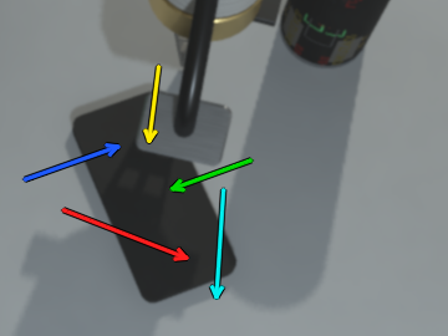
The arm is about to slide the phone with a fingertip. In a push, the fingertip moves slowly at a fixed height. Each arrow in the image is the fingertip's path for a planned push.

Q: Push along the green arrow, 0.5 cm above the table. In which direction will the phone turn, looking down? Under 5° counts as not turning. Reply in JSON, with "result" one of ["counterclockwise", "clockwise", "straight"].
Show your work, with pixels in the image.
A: The push goes from [250, 160] to [172, 188].
In the image, it goes mostly left.
The center of mass is at [152, 194].
The push's line passes through the center of mass.
Pushing left, through the center of mass, slides it with almost no turn.
Answer: {"result": "straight"}
